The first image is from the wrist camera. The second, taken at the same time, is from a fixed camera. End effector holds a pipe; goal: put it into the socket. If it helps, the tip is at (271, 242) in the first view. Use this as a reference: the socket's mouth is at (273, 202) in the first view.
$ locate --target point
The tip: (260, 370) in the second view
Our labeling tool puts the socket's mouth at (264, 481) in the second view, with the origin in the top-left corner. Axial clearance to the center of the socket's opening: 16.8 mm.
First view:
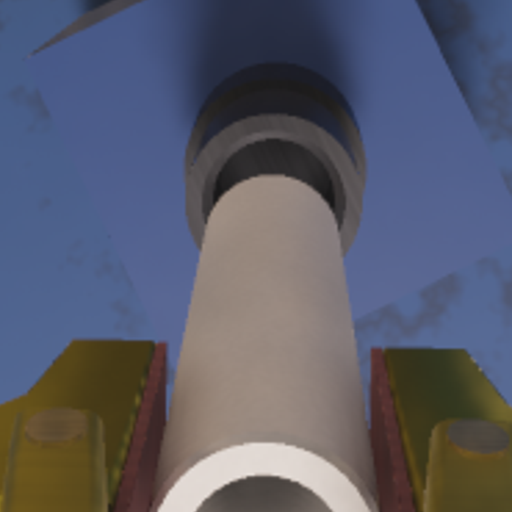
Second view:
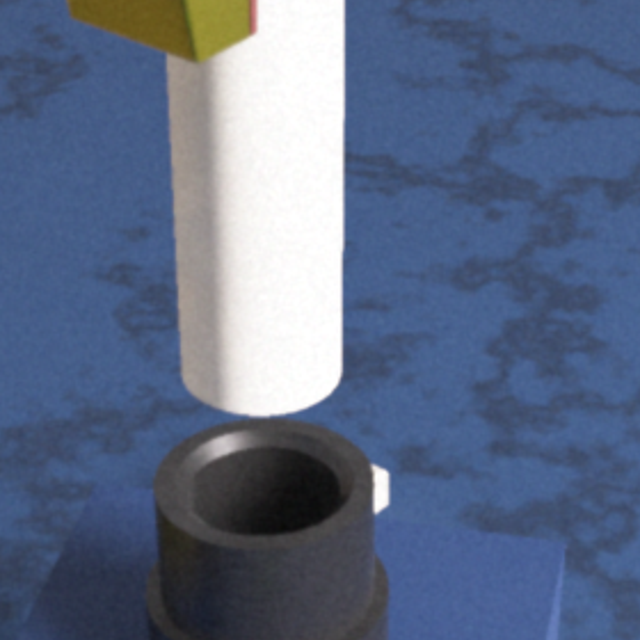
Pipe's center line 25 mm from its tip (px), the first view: (269, 322)
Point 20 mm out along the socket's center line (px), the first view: (271, 251)
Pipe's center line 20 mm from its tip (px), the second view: (258, 224)
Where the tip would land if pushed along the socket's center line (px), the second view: (264, 481)
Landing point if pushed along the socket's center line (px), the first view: (273, 202)

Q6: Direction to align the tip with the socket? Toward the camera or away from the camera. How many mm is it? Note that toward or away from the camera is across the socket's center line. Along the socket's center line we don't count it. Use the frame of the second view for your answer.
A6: 0 mm

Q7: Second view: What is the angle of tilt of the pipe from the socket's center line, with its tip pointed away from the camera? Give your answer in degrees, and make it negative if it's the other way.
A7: 0

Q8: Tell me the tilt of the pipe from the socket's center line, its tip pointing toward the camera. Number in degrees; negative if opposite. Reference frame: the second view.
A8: 0

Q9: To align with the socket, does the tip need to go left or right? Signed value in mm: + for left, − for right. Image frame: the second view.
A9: 0

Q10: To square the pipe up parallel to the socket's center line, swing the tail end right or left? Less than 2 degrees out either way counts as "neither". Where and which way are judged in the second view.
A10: neither
